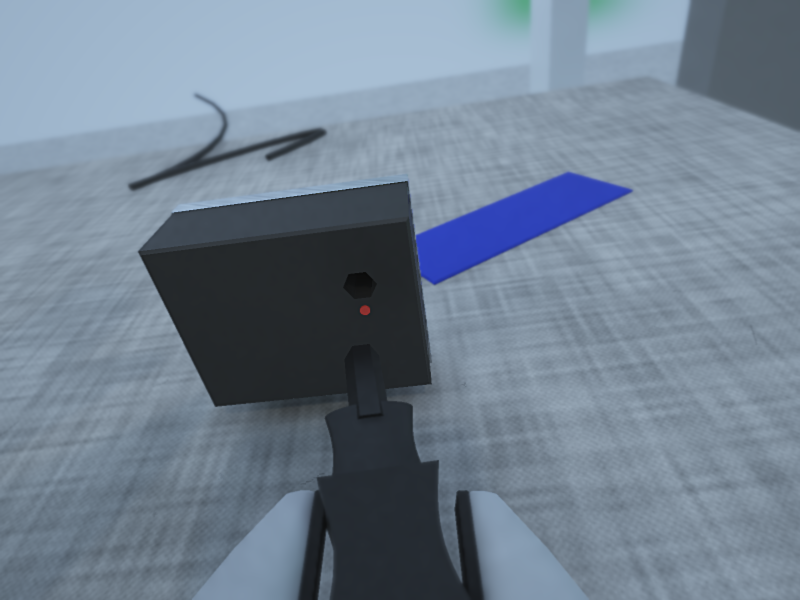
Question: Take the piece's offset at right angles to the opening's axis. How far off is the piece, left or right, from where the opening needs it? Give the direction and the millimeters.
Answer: 1.6 mm right

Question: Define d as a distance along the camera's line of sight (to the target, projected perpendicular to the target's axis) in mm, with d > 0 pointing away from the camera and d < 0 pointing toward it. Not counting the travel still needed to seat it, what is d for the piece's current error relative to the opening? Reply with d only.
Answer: 8.4

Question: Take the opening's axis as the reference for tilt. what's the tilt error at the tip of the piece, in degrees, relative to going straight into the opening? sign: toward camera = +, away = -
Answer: -2.5°

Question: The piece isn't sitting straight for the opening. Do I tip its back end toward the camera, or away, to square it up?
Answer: Away

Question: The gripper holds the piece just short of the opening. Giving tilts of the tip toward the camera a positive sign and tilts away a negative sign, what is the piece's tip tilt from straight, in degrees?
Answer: -2.5°

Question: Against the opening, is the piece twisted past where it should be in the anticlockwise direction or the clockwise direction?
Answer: clockwise

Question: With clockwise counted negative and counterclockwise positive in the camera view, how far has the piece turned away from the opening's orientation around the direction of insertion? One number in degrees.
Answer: -6.6°

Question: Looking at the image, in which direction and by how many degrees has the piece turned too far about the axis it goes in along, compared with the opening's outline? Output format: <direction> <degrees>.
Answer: clockwise 6.6

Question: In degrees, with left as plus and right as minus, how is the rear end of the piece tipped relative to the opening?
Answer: -8.0°
